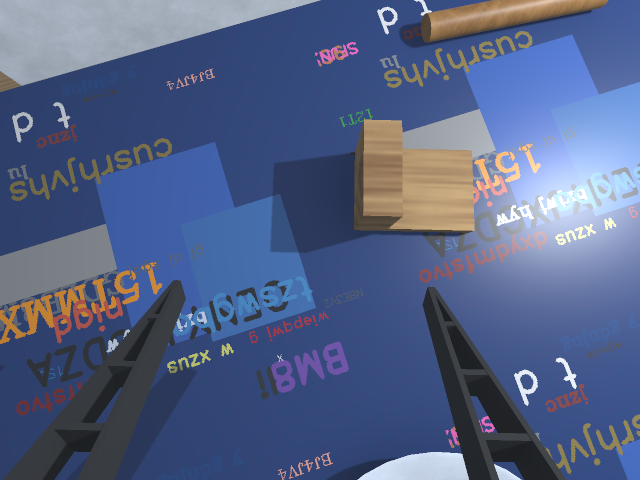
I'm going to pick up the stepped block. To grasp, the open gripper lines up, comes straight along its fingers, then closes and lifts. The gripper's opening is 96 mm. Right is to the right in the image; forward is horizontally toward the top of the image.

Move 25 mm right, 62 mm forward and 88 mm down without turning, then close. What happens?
It's held firmly, and lifts cleanly.

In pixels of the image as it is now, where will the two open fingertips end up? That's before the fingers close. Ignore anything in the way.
(275, 194) and (420, 198)

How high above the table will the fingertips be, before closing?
17 mm

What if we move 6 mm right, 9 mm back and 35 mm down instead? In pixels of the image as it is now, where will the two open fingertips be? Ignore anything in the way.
(221, 308) and (417, 313)

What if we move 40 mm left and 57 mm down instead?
(148, 289) and (322, 293)
